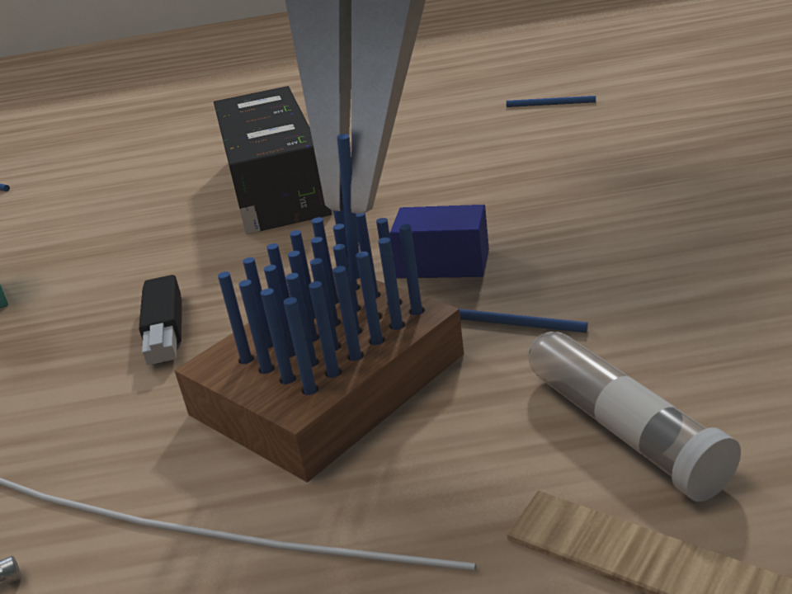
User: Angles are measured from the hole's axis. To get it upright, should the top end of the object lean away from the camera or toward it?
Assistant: away

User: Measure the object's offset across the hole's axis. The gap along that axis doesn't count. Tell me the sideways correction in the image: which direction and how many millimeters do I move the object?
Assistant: Right, 4 mm

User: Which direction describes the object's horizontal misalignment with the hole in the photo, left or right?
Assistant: Left

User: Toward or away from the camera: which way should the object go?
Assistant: Toward the camera

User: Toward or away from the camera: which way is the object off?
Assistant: Away from the camera

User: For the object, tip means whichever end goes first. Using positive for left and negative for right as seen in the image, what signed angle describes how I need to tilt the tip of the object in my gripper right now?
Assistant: -4°
